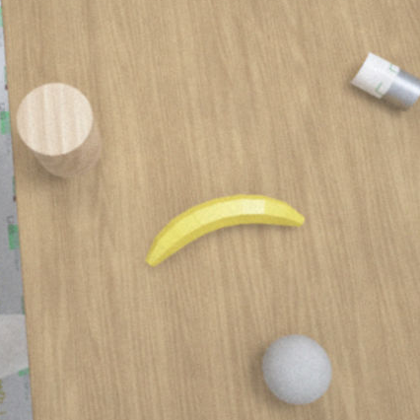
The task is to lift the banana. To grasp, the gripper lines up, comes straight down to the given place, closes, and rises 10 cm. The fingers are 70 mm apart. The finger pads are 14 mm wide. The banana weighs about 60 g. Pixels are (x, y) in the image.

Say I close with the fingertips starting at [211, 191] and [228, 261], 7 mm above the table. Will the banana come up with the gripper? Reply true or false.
true
